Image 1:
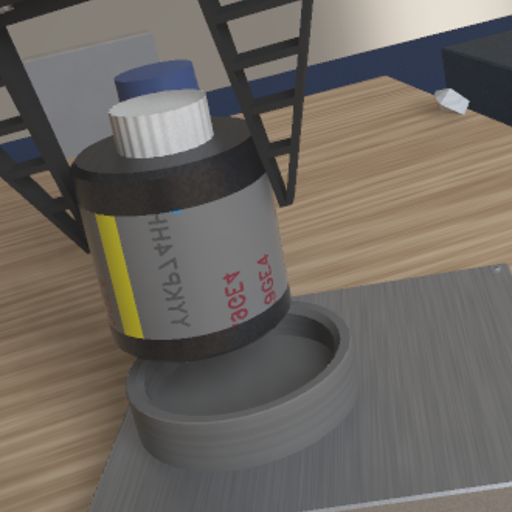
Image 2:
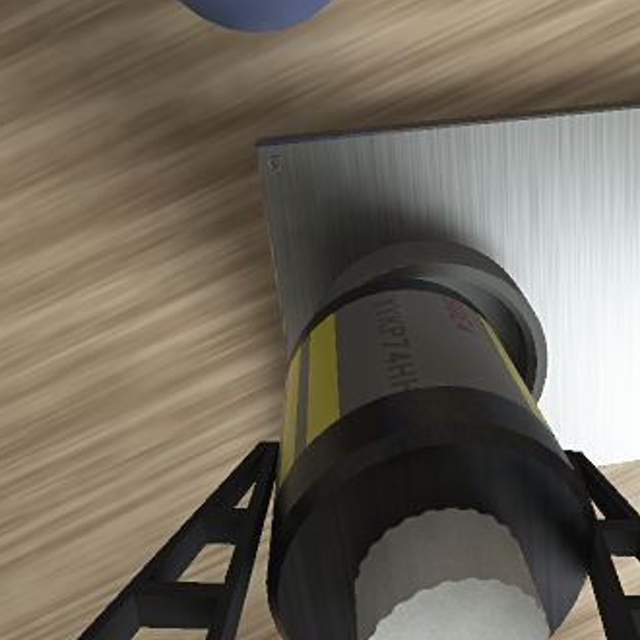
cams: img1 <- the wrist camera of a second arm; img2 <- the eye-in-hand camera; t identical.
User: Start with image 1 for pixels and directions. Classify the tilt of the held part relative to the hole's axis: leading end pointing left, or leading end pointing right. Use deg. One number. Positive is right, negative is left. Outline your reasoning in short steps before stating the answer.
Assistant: Leading end at [203, 318]
50 mm back along its center line: [171, 167]
If it were straight, that would be at [165, 169]
The difference has a component of 6.3 px right
At about 3.46 px/mm, that's 6.3 / 3.46 = 1.8 mm
Its back end leans asin(1.8 / 50) = 2° that way, so its leading end points left
Answer: -2

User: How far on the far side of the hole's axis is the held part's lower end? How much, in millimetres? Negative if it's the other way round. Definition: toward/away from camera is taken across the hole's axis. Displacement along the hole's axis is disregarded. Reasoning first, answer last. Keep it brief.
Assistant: Image 1: leading end at [203, 318], hole at [238, 354]
Image 2: leading end at [395, 373], hole at [429, 375]
Let g be the gap along the axis, d the offset away from image 1's camera, and s the offset to the right in image 1
s ≈ -7.6 mm
In image 1 it looks 13.5 mm out along the axis: 0.88 g + 0.47 d + 0.01 s = 13.5
In image 2 it looks -2.7 mm out along the axis: 0.58 g - 0.81 d - 0.08 s = -2.7
Solving: g = 9.6 mm, d = 10.9 mm
Answer: 10.9

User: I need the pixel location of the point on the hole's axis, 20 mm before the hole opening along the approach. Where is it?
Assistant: [224, 296]

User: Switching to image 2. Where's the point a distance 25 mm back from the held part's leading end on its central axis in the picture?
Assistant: [409, 439]

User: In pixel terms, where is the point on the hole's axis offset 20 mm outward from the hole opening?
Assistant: [441, 423]

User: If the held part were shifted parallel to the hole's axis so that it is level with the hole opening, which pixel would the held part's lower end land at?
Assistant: [391, 353]

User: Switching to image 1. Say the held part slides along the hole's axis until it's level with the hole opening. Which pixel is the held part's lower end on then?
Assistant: [210, 345]
